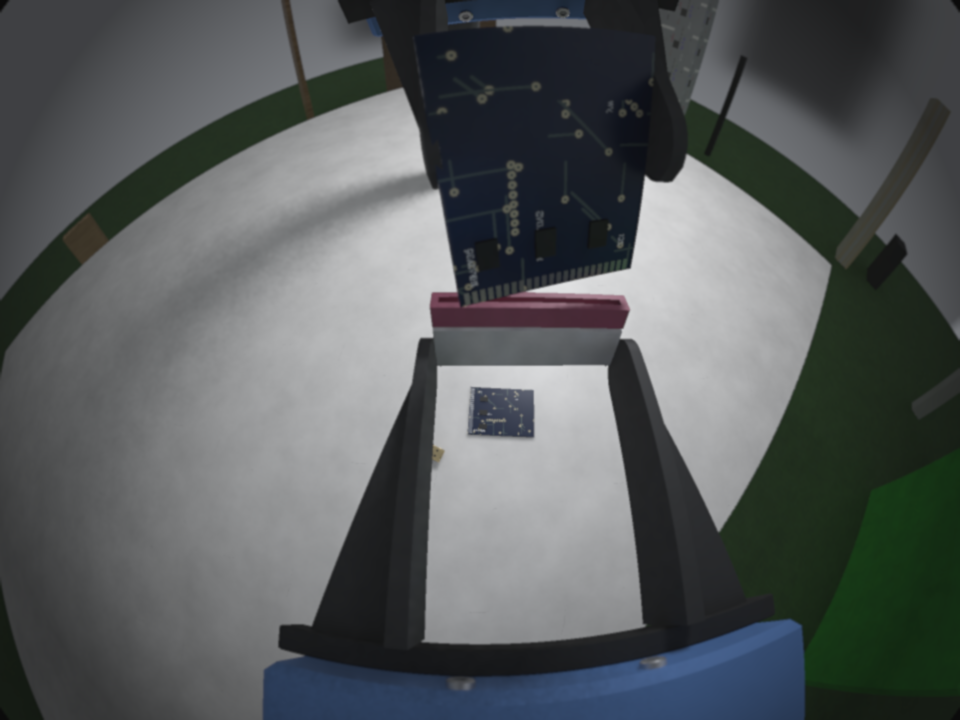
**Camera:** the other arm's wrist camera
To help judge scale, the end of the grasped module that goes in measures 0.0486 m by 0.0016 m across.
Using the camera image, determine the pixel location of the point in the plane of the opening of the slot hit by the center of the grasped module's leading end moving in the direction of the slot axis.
x=549, y=296
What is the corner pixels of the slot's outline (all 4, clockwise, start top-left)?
x=438, y=296, x=619, y=299, x=621, y=305, x=437, y=302
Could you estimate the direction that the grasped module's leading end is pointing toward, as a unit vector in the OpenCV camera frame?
[0.10, 0.66, 0.75]
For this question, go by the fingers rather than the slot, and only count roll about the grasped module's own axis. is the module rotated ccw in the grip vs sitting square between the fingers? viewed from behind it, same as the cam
yes
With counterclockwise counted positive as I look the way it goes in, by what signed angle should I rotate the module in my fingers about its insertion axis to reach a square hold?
-15°
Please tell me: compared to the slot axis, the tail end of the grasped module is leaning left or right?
left
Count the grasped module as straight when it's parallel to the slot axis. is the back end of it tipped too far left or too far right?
left
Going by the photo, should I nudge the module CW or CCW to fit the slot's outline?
Nudge it 15° CW.
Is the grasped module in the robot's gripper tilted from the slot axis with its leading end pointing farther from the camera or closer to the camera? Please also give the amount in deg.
farther, 1 degree
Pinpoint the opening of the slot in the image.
x=532, y=299
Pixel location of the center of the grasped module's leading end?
x=551, y=284
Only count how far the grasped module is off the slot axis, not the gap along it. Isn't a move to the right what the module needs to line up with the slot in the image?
No
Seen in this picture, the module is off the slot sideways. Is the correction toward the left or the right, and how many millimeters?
Toward the left, 4.2 mm
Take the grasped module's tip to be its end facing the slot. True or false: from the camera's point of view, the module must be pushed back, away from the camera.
False
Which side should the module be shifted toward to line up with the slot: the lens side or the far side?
the lens side
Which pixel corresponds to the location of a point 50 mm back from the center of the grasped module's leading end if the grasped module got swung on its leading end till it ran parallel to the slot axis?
x=575, y=84
